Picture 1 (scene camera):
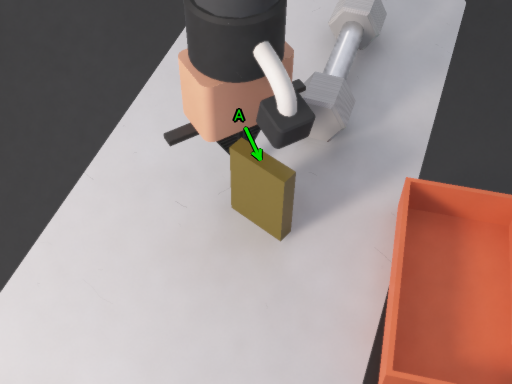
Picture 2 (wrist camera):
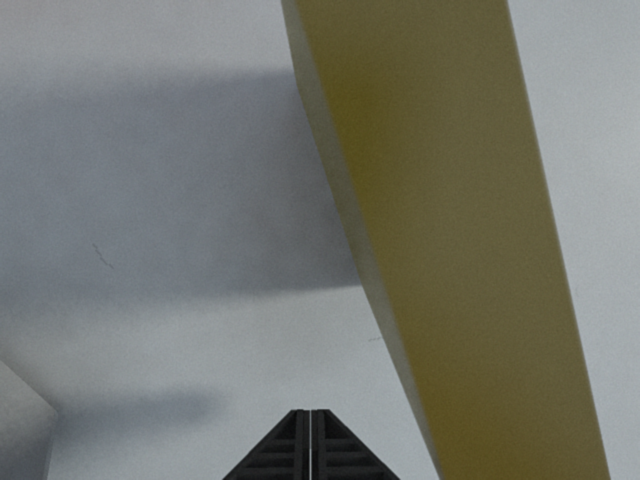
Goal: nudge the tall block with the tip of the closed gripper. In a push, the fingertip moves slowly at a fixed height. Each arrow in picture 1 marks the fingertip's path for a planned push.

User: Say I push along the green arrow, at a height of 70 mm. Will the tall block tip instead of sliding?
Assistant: Yes
